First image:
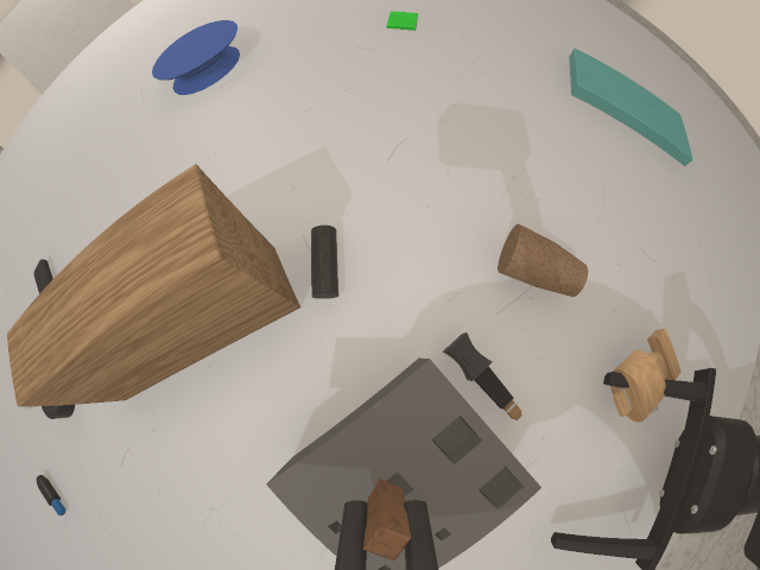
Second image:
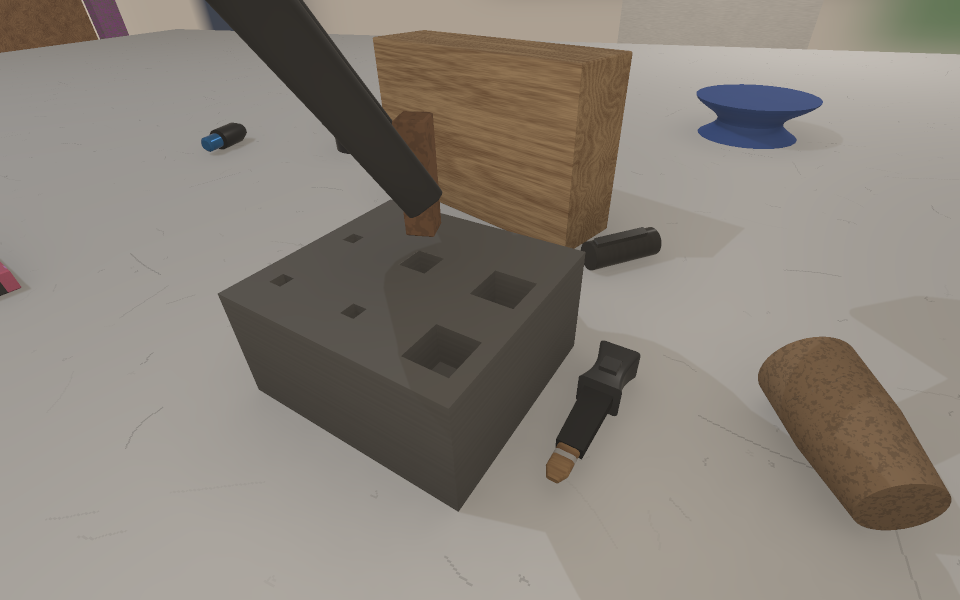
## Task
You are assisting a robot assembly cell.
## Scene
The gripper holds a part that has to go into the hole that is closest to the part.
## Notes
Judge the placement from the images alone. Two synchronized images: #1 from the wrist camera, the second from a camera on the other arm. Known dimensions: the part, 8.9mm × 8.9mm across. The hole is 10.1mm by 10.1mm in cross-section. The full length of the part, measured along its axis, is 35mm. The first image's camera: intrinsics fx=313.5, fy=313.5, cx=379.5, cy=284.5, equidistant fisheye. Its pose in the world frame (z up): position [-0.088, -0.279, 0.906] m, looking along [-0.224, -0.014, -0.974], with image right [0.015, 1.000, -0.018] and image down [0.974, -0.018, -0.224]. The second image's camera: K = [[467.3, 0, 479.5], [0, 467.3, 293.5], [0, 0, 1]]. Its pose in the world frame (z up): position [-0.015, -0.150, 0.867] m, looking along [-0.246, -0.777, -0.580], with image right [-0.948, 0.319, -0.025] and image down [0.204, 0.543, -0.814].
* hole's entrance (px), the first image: [395, 488]
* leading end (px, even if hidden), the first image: [385, 492]
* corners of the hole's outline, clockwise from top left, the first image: [376, 487], [397, 472], [414, 489], [393, 504]
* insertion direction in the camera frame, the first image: [0.02, 0.22, 0.97]
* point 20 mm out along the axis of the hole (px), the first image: [397, 512]
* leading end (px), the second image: [424, 230]
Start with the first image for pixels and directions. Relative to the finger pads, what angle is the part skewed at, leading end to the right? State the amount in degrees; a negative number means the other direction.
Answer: 0
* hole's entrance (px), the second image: [421, 261]
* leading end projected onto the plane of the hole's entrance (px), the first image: [385, 483]
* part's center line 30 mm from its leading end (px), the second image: [414, 133]
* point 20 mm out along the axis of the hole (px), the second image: [415, 202]
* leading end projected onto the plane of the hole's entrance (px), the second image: [426, 254]
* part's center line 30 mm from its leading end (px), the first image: [386, 536]
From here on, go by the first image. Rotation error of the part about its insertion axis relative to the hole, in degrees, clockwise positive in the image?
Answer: -22
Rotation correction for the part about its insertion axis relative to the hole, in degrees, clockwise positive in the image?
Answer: +22
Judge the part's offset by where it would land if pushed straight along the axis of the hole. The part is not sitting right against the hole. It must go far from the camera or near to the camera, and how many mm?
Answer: Far from the camera, by 3 mm.
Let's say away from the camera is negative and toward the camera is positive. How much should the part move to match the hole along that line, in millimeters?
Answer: -3 mm
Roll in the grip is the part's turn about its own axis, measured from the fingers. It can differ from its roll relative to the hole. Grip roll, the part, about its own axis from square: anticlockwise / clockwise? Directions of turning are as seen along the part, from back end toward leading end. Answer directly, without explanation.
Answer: clockwise
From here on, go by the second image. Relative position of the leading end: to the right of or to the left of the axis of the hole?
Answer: right
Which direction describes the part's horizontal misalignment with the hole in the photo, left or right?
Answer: Right
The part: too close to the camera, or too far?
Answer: Too far
